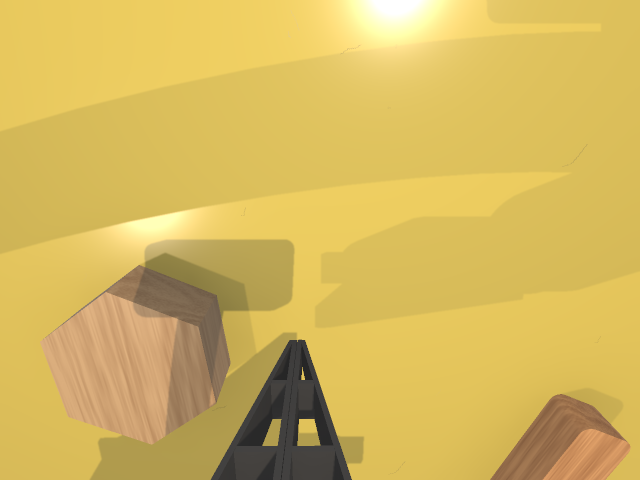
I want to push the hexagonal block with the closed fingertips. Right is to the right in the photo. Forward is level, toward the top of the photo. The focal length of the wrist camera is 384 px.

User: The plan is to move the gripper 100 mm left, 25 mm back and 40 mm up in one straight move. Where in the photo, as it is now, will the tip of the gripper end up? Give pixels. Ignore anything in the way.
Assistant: (10, 478)

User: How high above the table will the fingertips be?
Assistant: 62 mm

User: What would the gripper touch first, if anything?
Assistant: Nothing
